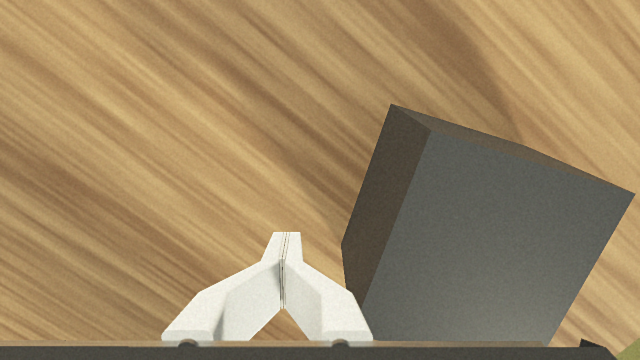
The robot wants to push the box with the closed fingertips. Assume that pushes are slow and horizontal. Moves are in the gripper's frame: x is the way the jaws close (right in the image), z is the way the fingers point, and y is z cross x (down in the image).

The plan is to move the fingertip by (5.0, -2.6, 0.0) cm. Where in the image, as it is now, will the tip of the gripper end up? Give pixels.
(419, 193)

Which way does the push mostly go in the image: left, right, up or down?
right

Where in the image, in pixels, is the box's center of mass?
(451, 225)

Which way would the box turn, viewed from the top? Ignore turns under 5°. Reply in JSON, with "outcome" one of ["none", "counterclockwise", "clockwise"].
{"outcome": "clockwise"}
